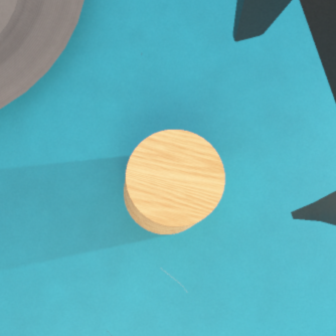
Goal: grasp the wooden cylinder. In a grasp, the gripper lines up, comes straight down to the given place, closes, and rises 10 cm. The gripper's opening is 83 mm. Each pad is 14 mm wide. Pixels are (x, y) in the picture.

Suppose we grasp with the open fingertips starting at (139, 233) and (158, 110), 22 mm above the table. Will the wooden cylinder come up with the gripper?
Yes.
